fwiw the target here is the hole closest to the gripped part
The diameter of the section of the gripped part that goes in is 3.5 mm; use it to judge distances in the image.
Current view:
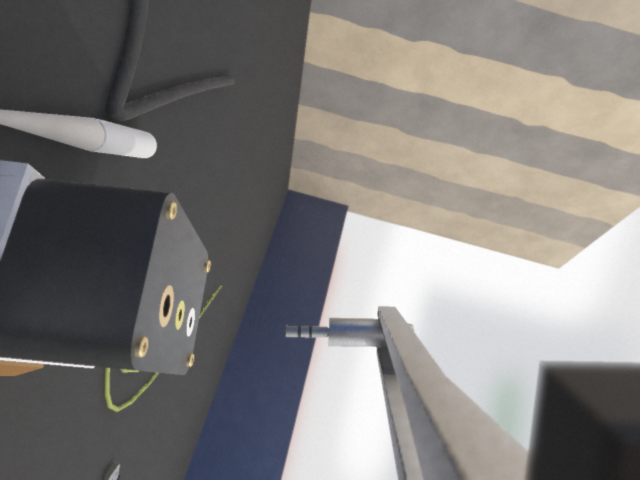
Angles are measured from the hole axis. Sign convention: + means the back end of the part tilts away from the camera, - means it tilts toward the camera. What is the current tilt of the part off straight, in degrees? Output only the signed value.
-5
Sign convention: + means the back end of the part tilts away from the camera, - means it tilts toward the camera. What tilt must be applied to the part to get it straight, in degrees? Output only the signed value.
+5
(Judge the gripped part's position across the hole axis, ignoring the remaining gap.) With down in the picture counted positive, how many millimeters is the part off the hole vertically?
1.8 mm
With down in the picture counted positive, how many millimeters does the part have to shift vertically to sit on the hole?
-1.8 mm
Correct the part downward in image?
No
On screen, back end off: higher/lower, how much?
Higher, 5°
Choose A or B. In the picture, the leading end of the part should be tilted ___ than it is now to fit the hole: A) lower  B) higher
B
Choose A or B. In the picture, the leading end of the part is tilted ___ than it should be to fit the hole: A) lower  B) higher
A
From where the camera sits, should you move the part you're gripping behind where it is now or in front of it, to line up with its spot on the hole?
Behind
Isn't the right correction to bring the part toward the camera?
No
